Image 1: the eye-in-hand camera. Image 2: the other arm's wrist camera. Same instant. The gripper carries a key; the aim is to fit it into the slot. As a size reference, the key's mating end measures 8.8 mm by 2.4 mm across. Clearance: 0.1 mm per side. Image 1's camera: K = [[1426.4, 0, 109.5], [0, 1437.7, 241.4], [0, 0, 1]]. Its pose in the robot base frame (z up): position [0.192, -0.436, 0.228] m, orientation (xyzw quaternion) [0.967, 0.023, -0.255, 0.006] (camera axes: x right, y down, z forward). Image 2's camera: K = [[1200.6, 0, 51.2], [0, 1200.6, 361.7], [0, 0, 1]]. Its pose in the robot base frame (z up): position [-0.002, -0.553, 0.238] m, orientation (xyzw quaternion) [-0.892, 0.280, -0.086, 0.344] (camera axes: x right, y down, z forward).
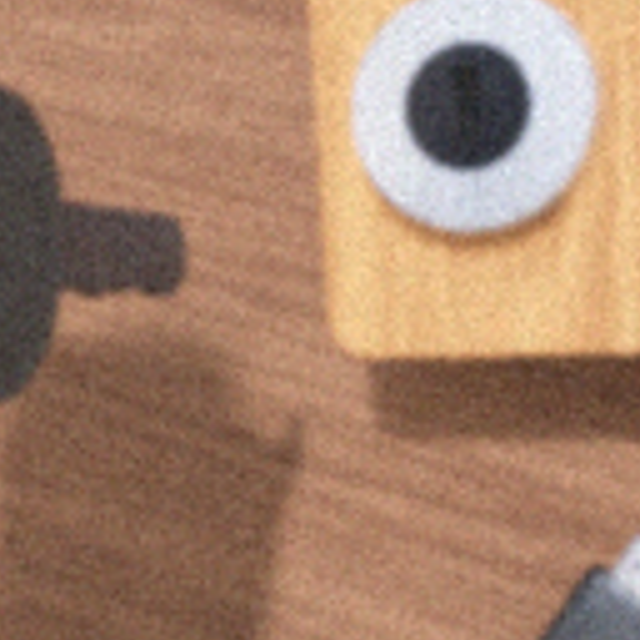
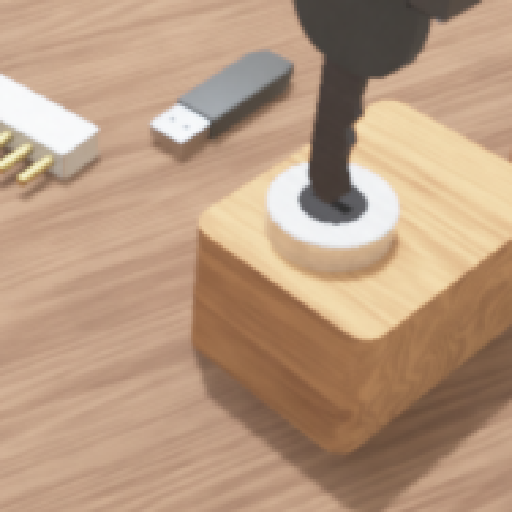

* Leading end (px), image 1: [178, 258]
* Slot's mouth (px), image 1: [466, 106]
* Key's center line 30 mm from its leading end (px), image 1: [30, 248]
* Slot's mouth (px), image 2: [332, 201]
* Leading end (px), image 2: [326, 198]
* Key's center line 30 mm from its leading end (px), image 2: [350, 49]
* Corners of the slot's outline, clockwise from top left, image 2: [312, 194], [320, 188], [353, 209], [345, 215]
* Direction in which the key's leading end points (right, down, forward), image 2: [0.03, 0.70, 0.71]
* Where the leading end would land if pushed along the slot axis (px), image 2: [309, 296]
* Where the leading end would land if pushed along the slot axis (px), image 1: [272, 256]
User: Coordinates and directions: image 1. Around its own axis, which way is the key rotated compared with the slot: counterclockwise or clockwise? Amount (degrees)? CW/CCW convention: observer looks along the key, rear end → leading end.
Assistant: Clockwise, 3.4 degrees
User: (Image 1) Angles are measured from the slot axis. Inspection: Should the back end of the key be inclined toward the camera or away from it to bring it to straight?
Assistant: The back end should be inclined 1.7° away from the camera.
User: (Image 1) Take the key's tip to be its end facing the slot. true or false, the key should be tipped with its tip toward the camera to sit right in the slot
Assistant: true
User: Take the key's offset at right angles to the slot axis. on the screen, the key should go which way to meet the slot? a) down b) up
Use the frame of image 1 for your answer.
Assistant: b
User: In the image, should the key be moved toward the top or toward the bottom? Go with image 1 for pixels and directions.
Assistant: Top
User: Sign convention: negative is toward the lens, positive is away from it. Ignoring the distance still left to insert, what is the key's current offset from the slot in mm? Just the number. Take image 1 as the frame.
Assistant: 21
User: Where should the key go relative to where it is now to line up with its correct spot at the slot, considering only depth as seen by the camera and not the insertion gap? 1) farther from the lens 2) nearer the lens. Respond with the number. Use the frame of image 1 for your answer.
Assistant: 2
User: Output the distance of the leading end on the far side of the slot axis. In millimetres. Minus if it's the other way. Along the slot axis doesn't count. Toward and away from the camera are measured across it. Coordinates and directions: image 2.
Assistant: -29
